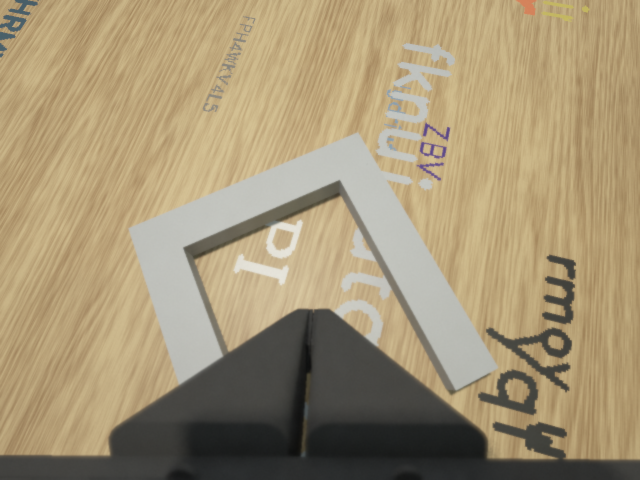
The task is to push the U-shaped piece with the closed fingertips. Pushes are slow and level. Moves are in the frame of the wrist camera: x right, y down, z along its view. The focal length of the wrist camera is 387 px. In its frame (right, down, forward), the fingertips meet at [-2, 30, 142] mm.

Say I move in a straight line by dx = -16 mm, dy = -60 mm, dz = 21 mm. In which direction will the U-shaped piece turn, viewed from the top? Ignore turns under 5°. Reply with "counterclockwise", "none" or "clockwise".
none
